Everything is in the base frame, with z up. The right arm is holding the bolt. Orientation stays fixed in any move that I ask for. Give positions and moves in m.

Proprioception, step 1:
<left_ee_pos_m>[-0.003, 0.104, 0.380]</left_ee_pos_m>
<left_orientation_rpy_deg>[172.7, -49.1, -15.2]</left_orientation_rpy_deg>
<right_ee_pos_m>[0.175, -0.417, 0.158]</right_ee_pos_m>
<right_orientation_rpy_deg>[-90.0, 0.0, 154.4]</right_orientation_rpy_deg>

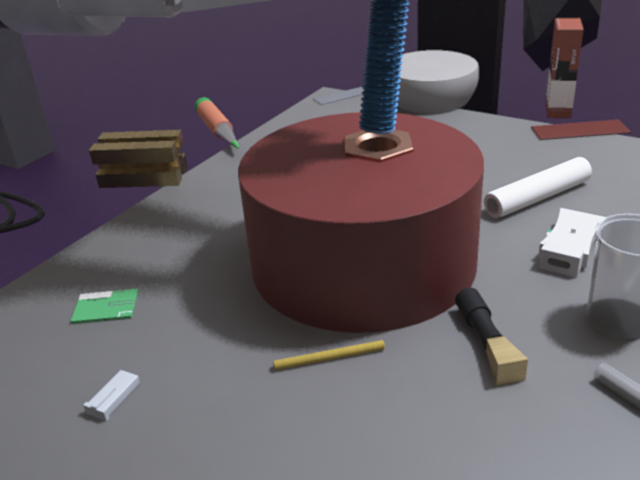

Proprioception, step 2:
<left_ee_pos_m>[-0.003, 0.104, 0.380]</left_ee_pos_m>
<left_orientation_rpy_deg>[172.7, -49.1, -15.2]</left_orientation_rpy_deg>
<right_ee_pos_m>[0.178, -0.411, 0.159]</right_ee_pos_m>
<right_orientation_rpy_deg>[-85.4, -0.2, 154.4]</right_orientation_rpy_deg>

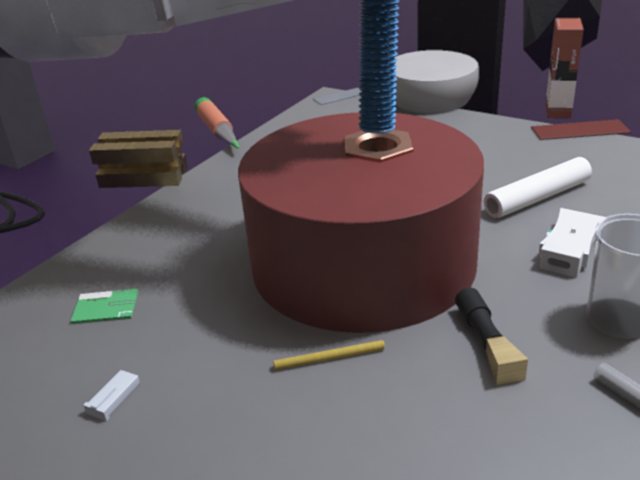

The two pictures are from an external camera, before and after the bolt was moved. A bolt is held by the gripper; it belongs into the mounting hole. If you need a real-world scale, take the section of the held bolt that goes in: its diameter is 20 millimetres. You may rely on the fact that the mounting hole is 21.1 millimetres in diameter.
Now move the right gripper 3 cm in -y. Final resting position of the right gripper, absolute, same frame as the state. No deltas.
[0.178, -0.441, 0.159]
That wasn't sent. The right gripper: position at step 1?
[0.175, -0.417, 0.158]
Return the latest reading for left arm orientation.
[172.7, -49.1, -15.2]
